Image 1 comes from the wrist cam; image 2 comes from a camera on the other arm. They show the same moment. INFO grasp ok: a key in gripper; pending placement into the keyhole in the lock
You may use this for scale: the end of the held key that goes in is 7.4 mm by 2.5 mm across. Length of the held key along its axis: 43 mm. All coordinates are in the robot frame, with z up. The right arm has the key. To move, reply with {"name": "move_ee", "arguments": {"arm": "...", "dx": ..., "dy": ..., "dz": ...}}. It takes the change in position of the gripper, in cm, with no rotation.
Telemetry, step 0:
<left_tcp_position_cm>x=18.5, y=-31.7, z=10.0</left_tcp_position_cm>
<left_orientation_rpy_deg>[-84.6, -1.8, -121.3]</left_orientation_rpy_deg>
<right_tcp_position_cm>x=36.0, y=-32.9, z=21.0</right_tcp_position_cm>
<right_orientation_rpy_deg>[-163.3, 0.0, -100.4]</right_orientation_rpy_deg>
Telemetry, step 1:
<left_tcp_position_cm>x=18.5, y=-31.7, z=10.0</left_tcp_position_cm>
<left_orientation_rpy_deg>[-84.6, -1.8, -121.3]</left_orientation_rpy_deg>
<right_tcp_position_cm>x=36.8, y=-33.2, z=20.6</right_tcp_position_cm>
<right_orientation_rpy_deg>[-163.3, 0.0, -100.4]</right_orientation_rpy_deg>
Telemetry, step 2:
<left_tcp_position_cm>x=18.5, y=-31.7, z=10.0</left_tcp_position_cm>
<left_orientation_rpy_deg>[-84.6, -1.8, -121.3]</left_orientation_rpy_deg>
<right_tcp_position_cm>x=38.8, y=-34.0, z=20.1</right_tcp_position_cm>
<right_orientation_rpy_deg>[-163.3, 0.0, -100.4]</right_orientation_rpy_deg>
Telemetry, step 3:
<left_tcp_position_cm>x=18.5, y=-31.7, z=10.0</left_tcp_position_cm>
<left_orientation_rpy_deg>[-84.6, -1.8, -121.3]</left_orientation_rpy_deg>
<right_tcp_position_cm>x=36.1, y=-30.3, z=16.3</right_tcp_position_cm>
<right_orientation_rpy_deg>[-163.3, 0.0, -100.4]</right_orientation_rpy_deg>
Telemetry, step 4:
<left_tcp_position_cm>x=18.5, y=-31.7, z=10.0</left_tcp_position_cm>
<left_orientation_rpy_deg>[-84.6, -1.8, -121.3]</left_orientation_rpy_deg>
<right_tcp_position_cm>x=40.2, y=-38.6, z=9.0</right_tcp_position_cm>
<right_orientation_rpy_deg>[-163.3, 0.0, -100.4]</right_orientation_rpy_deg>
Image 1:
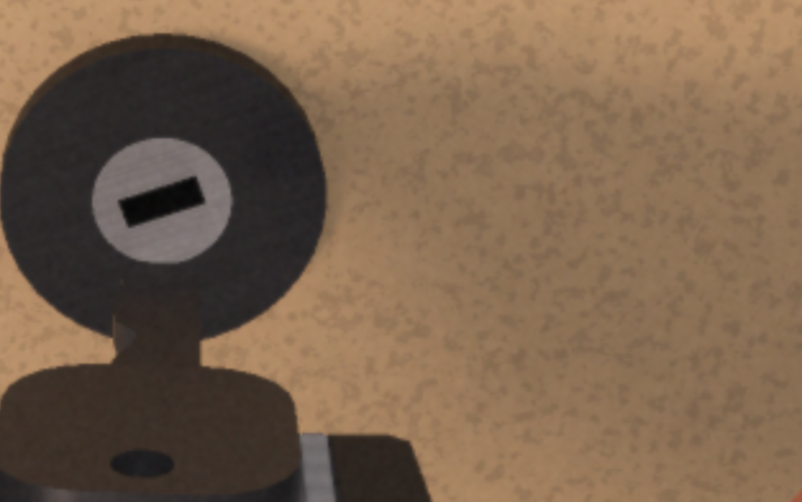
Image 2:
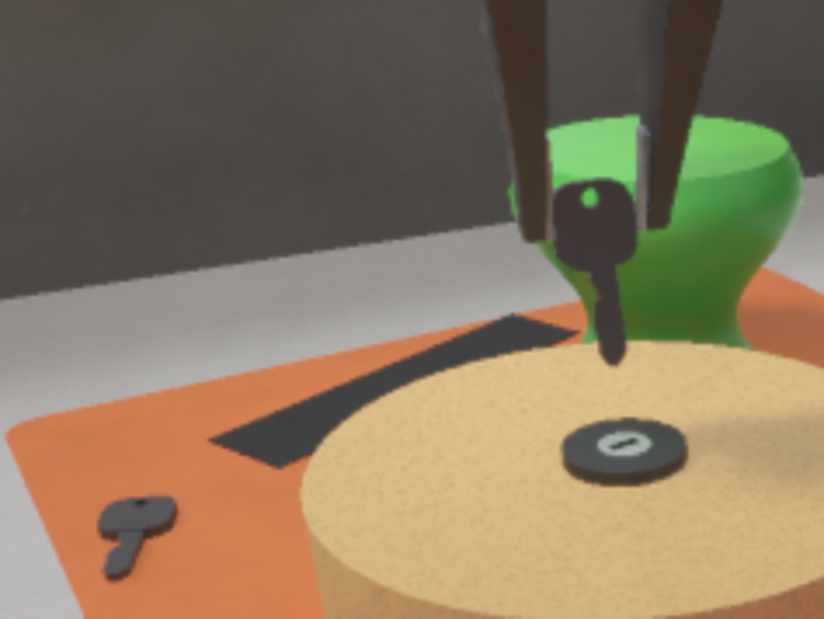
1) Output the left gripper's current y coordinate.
-31.7
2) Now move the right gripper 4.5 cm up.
{"name": "move_ee", "arguments": {"arm": "right", "dx": 0.0, "dy": 0.0, "dz": 4.5}}
